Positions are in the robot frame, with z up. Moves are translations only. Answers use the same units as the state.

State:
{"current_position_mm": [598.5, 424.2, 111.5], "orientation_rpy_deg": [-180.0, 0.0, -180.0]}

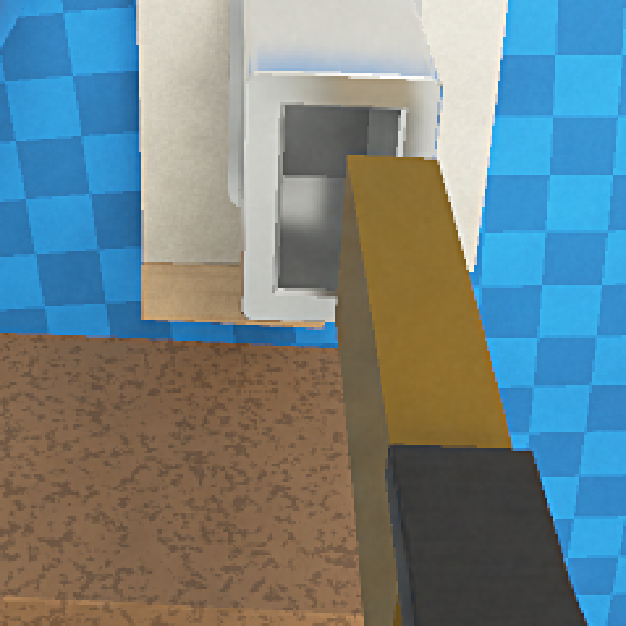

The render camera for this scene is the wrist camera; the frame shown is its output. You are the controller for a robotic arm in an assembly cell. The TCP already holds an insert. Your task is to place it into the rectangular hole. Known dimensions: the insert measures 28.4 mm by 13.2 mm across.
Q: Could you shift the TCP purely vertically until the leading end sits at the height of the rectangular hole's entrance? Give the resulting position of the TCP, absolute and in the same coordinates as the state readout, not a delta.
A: [598.5, 424.2, 102.2]

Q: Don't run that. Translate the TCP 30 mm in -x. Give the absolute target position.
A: [568.5, 424.2, 111.5]

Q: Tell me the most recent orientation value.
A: [-180.0, 0.0, -180.0]
